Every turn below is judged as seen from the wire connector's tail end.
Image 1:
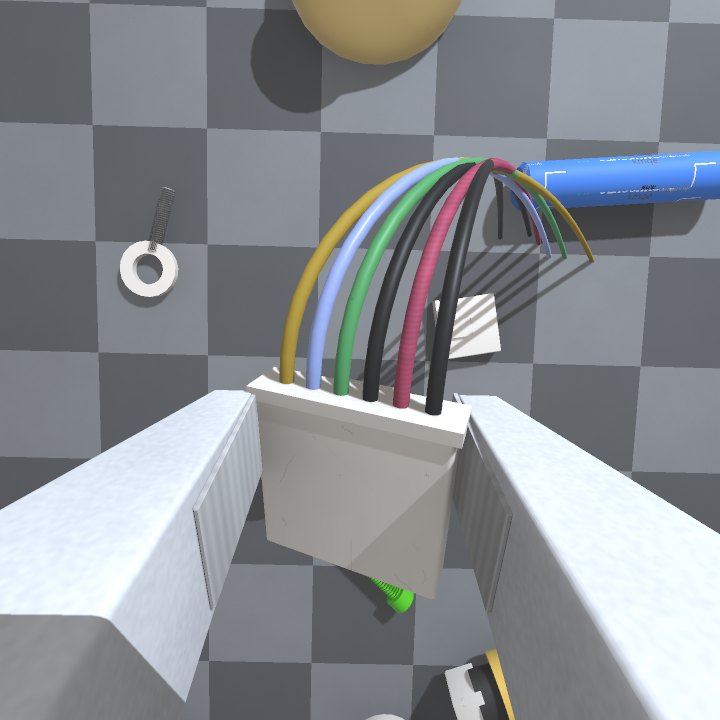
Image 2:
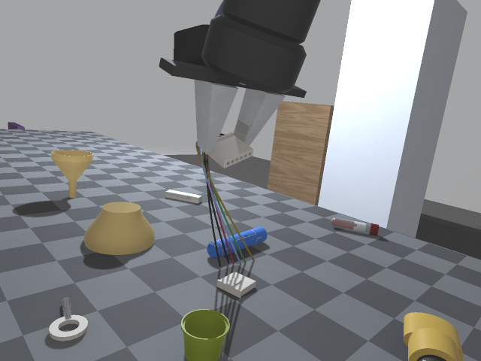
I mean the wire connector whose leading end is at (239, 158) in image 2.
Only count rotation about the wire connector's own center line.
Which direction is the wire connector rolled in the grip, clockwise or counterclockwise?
Clockwise
